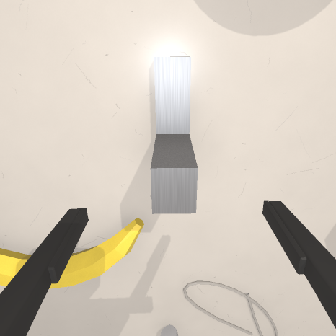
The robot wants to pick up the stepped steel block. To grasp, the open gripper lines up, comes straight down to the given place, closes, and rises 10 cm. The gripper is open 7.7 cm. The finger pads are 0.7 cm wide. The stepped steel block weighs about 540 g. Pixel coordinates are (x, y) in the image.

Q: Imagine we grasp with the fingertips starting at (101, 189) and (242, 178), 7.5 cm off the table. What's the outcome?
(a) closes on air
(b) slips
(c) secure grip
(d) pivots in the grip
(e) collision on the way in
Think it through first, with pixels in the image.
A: Way in: clear.
Between the pads: nothing. They close 0.5 cm short of it.
Answer: a
